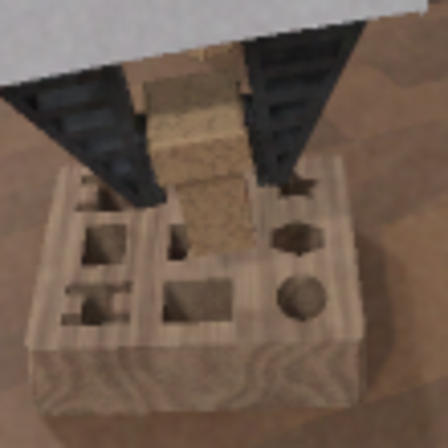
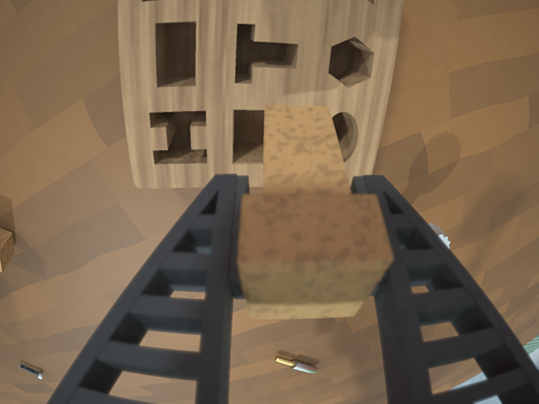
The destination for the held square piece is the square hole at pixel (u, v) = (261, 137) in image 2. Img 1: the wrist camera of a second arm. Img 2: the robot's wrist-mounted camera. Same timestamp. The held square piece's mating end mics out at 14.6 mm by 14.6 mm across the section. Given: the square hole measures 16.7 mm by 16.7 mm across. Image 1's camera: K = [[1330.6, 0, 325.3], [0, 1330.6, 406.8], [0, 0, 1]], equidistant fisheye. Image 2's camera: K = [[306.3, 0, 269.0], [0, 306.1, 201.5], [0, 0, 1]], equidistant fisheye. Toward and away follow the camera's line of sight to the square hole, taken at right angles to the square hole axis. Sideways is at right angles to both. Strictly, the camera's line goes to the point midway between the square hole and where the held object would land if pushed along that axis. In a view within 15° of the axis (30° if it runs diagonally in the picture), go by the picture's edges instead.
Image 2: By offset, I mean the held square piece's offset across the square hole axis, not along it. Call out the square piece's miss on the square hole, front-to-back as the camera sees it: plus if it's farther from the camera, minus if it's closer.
-4.2 mm
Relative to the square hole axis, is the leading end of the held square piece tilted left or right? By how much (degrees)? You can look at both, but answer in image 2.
right, 12.9 deg
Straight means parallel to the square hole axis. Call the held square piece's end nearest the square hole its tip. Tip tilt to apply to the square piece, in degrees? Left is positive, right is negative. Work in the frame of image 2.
+12.9°
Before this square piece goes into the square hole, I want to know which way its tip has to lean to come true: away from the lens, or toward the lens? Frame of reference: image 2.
Away from the lens
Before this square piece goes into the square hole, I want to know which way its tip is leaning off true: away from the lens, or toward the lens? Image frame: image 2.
Toward the lens
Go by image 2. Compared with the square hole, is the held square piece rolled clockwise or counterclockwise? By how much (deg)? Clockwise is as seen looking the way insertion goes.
counterclockwise, 4.8 deg
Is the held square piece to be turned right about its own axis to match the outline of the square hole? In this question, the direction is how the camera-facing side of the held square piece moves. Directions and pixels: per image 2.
yes
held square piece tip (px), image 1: (222, 228)
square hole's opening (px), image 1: (199, 300)
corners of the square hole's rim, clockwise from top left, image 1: (165, 280), (234, 277), (234, 320), (162, 323)
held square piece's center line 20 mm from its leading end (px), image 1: (208, 172)
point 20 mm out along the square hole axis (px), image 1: (194, 230)
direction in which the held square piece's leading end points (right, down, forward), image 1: [0.09, 0.51, 0.86]
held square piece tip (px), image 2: (295, 131)
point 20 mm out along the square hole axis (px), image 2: (271, 168)
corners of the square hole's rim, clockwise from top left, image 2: (233, 110), (292, 111), (287, 163), (233, 163)
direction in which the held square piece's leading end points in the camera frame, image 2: [0.00, -0.76, 0.65]
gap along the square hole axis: 15.1 mm
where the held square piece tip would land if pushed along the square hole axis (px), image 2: (284, 113)
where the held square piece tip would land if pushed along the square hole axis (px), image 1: (224, 279)
